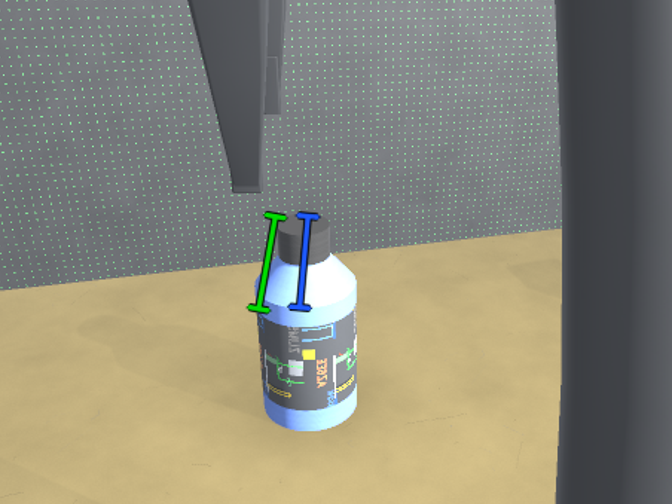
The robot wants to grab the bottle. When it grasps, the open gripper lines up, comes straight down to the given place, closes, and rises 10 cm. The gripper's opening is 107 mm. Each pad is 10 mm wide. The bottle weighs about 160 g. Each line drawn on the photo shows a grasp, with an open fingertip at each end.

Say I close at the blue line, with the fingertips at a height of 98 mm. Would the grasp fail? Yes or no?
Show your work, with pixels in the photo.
Open fingertips: [308, 216] and [299, 307]
Way in: clear.
The fingers overlap it by 20 mm from their tips.
Width at the pads: 27 mm
Once gripped, the pads press on it head-on.
Weight: about 160 g
Center of mass: [307, 332], 0 mm horizontally from the middle of where it's gripped
The pads can hold that.
Answer: No
